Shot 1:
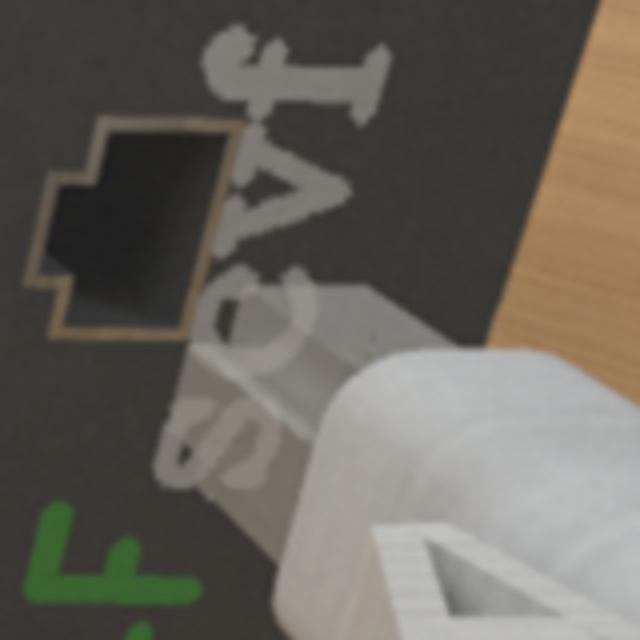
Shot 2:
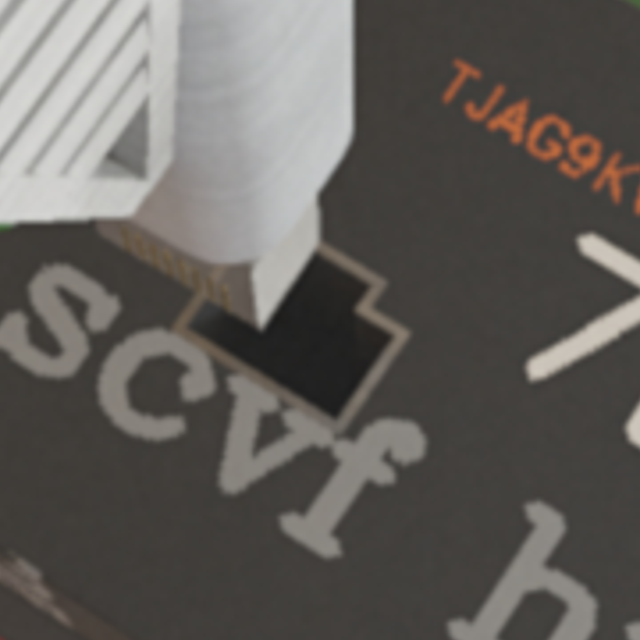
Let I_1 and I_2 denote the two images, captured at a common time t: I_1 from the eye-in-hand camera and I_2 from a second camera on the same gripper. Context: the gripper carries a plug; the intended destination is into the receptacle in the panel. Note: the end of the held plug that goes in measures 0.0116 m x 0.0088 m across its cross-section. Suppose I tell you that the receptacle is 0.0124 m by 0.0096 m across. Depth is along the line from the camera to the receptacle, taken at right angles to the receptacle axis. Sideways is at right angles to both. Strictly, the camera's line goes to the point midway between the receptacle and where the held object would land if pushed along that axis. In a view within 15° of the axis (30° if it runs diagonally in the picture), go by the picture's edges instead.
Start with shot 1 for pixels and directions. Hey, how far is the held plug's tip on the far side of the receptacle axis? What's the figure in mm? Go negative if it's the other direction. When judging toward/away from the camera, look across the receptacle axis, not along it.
3.9
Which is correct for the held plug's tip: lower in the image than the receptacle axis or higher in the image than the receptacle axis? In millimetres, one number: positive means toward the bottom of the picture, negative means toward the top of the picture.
2.1
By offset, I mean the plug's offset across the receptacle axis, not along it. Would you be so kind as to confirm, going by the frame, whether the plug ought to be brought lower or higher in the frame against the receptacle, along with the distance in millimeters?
Higher, 2.1 mm
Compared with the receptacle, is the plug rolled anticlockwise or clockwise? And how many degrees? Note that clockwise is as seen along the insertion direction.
1 degree anticlockwise
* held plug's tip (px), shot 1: (275, 384)
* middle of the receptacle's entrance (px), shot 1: (144, 231)
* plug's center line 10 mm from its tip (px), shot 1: (368, 459)
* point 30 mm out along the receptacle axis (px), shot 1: (405, 429)
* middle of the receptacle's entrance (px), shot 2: (290, 331)
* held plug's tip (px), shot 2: (209, 239)
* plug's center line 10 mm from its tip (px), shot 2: (195, 166)
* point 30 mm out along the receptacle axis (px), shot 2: (271, 127)
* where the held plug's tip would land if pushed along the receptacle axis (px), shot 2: (225, 326)
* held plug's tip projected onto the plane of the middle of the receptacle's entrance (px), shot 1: (163, 294)
